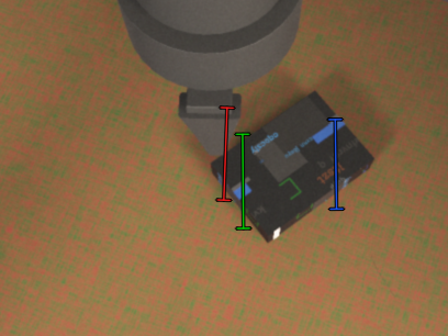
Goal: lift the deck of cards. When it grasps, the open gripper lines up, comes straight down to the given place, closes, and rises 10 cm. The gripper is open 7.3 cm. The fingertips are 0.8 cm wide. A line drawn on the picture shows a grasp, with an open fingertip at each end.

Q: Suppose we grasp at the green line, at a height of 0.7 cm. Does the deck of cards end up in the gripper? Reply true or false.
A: false
